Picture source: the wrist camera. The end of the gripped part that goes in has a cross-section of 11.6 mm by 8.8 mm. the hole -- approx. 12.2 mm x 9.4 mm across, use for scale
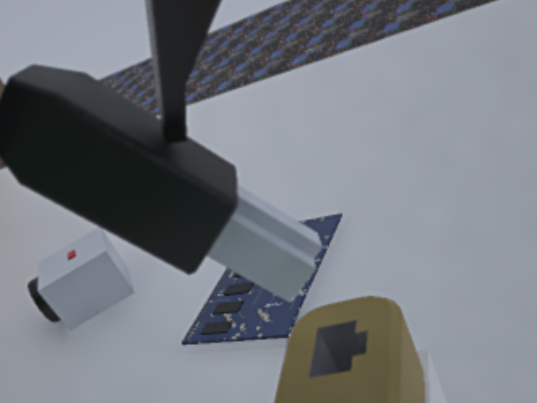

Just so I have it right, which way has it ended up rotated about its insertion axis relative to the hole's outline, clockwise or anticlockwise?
Anticlockwise

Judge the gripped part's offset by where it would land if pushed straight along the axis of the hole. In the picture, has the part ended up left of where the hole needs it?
No

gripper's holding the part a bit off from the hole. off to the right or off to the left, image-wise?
to the right

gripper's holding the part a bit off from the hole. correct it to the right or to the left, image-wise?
to the left

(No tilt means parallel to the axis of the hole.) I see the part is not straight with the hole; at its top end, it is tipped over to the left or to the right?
It is tipped to the left.

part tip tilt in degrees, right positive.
32

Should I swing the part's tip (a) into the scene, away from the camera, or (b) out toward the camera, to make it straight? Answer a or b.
a

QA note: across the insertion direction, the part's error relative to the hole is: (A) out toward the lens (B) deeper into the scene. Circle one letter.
B
